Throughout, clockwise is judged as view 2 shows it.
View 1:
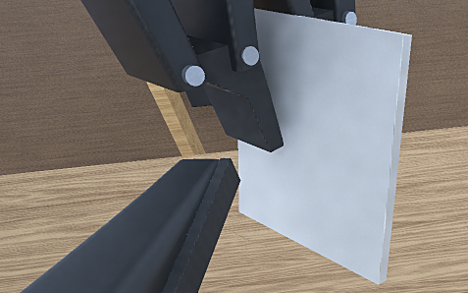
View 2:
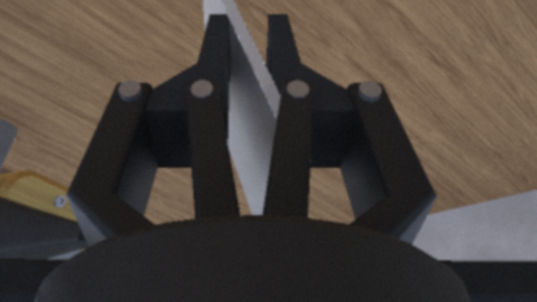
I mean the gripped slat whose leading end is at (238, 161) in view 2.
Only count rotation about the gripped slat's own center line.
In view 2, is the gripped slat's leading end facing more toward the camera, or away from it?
Away
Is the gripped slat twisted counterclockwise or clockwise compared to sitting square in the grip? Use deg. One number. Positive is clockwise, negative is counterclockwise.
-18
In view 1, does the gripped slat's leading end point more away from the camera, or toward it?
Toward
